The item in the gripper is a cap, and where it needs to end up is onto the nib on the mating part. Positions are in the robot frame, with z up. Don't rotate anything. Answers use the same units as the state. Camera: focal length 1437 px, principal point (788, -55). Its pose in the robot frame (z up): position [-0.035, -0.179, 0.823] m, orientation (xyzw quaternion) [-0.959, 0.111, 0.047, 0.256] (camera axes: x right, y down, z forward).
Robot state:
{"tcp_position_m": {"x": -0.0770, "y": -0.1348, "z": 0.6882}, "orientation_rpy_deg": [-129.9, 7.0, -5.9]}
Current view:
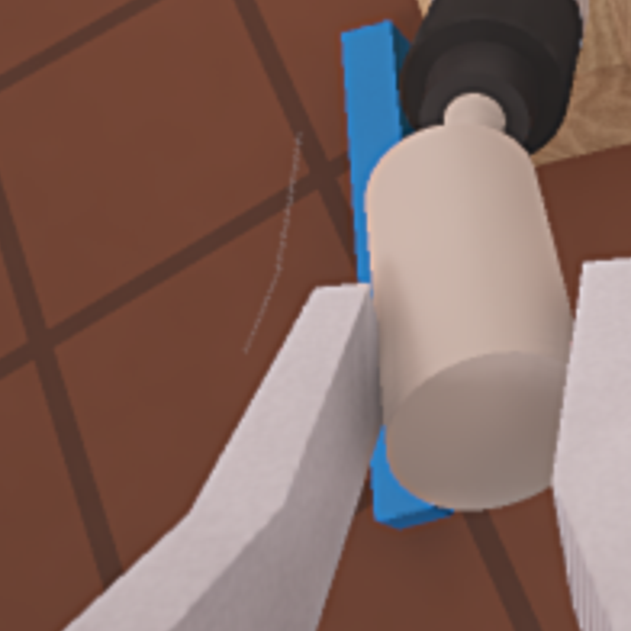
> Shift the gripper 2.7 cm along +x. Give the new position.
{"x": -0.0500, "y": -0.1348, "z": 0.6882}
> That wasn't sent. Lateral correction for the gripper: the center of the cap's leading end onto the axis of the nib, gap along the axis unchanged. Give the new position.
{"x": -0.0770, "y": -0.1347, "z": 0.6884}
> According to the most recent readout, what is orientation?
[-129.9, 7.0, -5.9]
